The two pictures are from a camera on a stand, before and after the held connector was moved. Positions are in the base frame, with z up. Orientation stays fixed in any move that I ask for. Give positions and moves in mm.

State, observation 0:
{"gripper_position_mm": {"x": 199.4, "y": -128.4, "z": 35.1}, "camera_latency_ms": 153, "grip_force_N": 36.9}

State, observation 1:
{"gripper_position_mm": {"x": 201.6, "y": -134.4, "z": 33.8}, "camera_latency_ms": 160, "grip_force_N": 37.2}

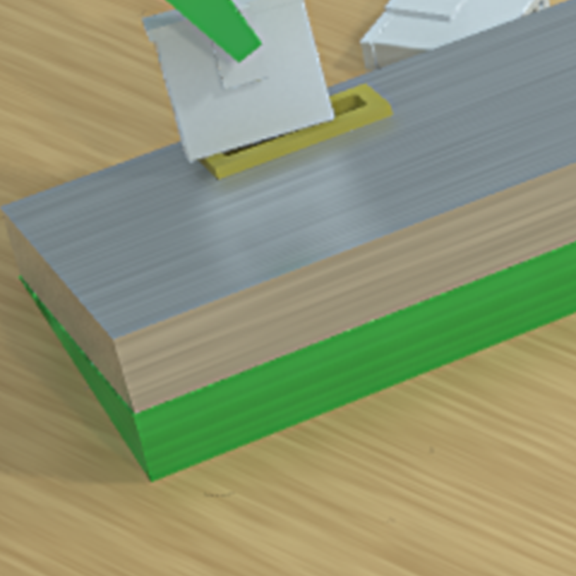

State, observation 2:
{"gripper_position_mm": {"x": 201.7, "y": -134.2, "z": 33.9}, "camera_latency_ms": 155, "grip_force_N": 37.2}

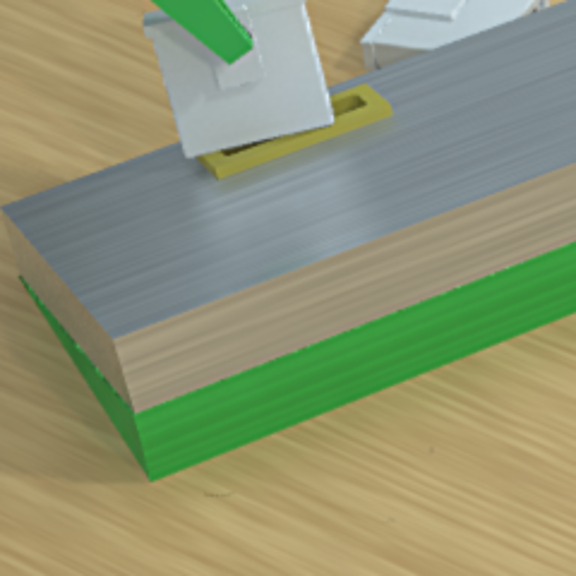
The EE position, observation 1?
{"x": 201.6, "y": -134.4, "z": 33.8}
